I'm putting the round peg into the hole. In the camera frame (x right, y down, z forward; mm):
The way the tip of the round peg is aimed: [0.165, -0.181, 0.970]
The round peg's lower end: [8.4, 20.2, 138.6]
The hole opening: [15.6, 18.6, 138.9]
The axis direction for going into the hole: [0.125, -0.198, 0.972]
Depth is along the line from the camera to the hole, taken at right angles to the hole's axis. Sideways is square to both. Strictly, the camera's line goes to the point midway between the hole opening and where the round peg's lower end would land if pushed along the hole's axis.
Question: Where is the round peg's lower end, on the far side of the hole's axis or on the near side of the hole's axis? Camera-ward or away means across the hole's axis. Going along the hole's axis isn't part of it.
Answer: far side

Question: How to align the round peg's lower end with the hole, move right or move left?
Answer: right

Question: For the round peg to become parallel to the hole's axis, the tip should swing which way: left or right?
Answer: left

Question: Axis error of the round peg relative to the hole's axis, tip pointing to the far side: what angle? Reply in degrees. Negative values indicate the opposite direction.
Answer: 1
